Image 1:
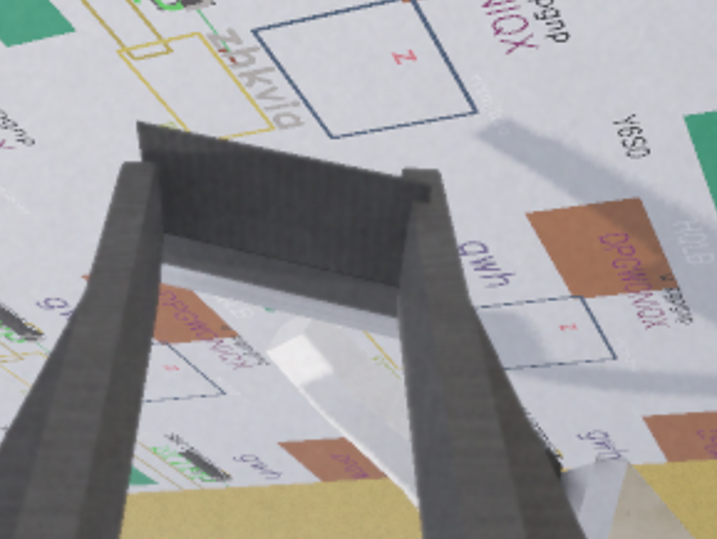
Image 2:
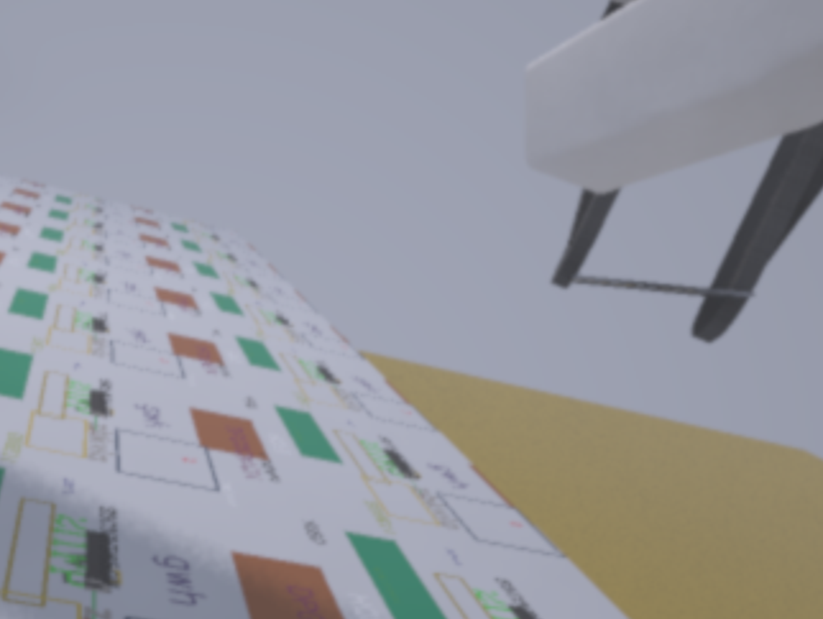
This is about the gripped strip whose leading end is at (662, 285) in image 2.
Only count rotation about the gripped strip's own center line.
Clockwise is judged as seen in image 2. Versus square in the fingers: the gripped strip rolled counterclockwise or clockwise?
counterclockwise

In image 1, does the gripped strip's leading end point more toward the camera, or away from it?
away
